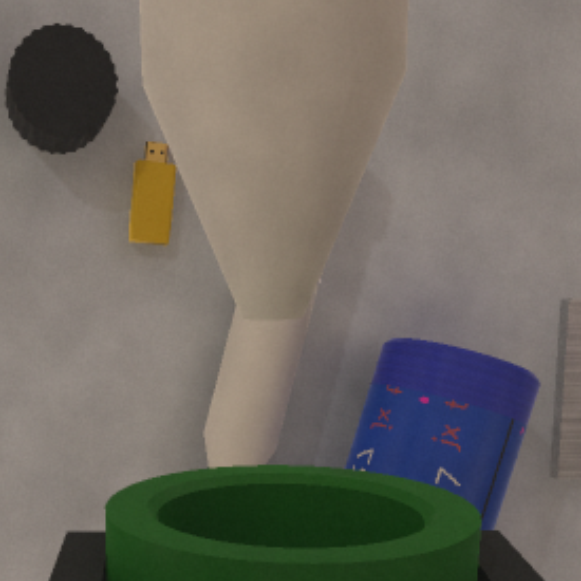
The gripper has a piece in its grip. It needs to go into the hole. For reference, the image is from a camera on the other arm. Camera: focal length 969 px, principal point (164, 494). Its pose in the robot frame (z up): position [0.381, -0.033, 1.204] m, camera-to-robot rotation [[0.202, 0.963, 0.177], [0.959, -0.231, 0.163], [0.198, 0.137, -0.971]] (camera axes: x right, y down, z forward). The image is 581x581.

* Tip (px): (272, 317)
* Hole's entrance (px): (288, 505)
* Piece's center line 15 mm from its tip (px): (272, 171)
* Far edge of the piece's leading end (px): (273, 314)
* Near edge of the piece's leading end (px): (272, 319)
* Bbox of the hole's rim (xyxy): [157, 475, 424, 544]
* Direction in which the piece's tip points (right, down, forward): [0.03, 0.96, 0.26]
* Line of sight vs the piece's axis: 85 deg
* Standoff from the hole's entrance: 21 mm
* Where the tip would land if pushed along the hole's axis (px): (268, 506)
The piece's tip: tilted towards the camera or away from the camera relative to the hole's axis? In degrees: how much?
1 deg away
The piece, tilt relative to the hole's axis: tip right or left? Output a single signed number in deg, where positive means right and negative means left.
1
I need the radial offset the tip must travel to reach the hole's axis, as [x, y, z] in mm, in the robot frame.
[0.4, 2.3, 0.1]
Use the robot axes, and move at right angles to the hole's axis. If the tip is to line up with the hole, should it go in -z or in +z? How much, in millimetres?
0 mm
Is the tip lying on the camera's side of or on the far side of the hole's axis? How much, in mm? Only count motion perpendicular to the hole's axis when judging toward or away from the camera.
1 mm to the camera's side
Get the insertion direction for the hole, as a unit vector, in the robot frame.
[0.98, -0.18, -0.11]
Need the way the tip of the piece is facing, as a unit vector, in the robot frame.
[0.98, -0.15, -0.12]
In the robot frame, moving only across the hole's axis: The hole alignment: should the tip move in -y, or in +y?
+y
